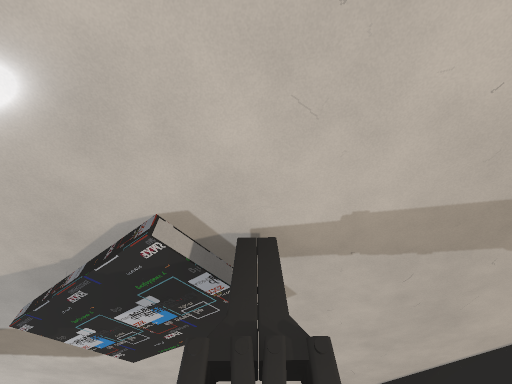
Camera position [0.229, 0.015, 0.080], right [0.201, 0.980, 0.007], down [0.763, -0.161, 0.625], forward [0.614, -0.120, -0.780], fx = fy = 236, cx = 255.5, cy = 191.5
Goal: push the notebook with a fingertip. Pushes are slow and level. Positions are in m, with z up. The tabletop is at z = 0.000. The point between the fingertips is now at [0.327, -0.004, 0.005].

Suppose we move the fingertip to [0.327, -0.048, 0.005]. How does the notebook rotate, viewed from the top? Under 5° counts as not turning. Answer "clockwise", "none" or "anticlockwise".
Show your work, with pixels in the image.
The push goes from [257, 252] to [176, 264].
In the image, it goes mostly left.
The center of mass is at [141, 310].
The push's line passes above the center of mass.
Pushing left, above the center of mass, turns it counterclockwise.
Answer: anticlockwise

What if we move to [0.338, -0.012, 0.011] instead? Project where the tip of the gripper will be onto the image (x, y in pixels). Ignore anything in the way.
[246, 277]
